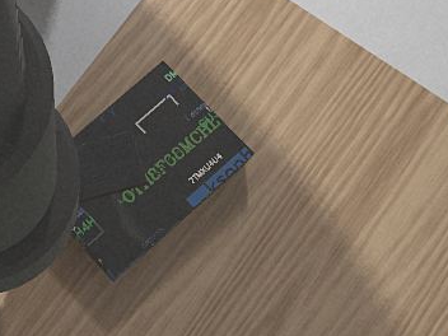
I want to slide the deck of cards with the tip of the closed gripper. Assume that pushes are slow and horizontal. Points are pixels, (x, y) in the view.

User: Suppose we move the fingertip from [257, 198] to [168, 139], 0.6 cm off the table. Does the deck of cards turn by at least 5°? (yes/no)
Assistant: yes
